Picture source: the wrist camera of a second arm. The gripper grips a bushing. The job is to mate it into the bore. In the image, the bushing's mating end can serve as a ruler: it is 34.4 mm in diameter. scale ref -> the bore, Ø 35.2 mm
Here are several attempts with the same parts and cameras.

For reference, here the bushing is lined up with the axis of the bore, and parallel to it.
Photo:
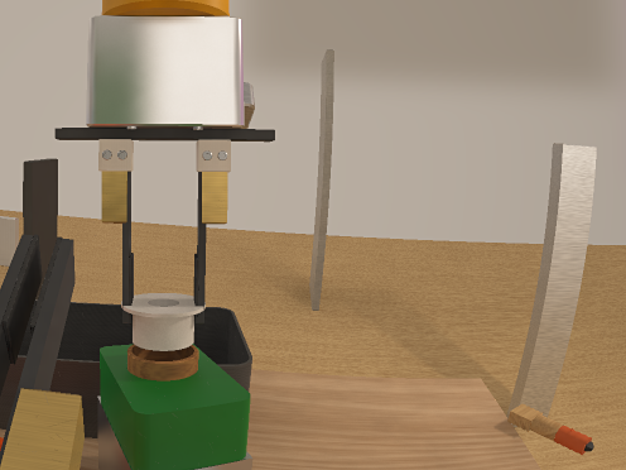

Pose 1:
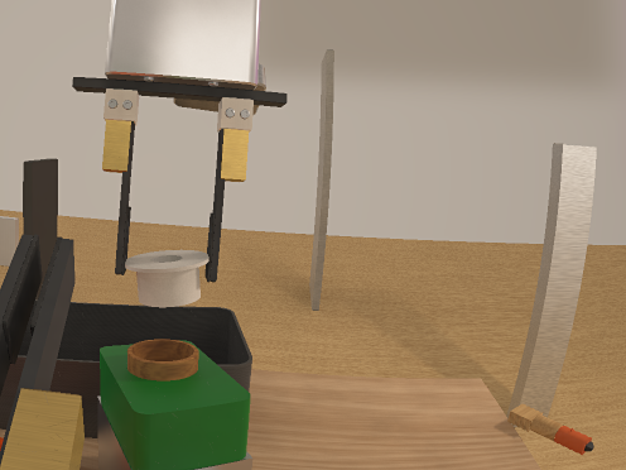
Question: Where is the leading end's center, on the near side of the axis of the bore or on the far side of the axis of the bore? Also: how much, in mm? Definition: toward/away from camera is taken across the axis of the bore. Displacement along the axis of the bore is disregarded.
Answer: 1.9 mm to the far side
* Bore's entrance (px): (162, 350)
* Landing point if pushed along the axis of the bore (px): (168, 349)

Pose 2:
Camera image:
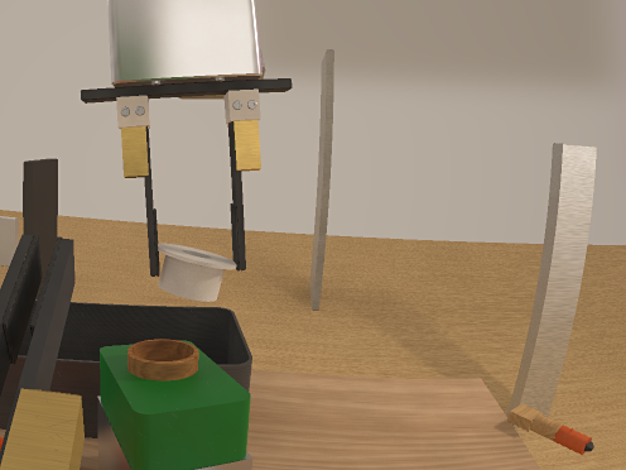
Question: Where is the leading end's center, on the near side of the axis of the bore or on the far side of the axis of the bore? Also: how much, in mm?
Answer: 9.7 mm to the far side
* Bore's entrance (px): (162, 350)
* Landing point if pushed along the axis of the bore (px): (186, 344)
